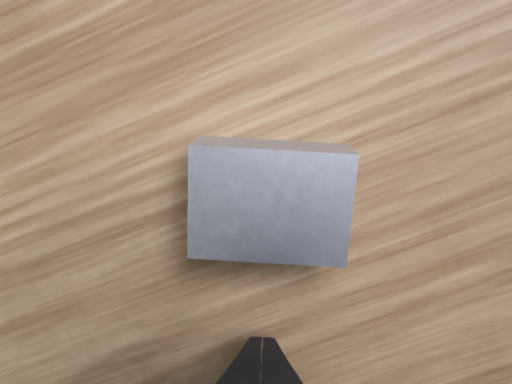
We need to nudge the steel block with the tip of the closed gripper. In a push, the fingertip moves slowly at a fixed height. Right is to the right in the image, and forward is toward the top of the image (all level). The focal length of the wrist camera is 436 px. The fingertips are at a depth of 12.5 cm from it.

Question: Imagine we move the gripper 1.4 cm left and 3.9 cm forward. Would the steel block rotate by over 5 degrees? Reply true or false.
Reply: true
